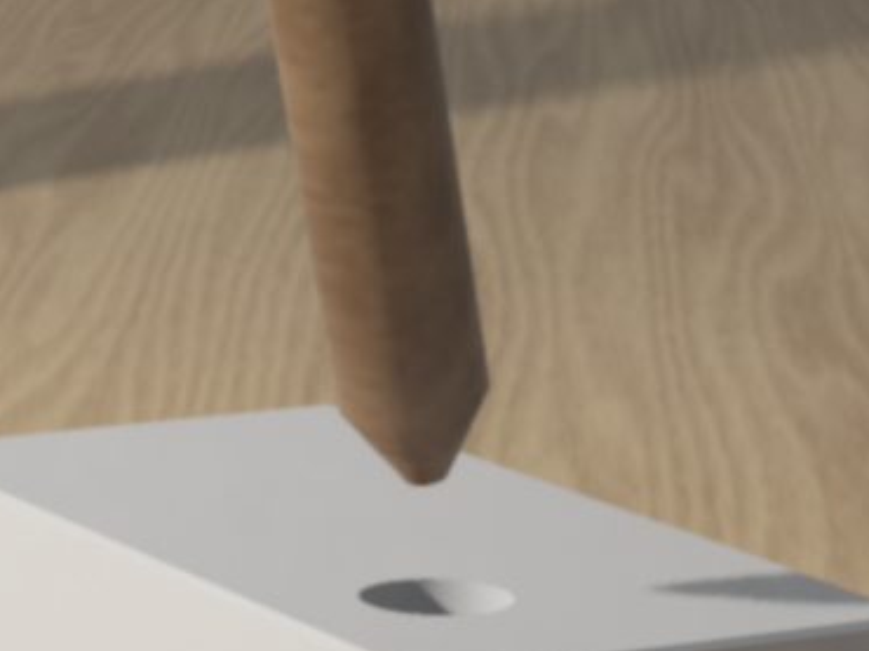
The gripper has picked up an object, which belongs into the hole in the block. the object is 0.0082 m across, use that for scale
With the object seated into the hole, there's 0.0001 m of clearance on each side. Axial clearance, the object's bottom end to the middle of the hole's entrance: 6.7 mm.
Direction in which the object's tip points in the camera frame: [0.20, 0.85, 0.49]
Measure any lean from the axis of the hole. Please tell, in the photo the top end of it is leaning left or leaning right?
left
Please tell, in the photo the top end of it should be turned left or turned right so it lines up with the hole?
right
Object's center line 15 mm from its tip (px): (385, 219)
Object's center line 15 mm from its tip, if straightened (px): (436, 195)
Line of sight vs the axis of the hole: 76°
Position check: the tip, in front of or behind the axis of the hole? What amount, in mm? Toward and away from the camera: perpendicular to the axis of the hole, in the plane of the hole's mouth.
In front, 0.4 mm
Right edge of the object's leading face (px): (449, 472)
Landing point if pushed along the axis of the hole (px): (422, 598)
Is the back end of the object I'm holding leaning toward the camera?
Yes.
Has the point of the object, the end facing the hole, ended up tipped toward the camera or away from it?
Away from it
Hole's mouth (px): (435, 597)
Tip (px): (426, 475)
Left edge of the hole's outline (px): (357, 594)
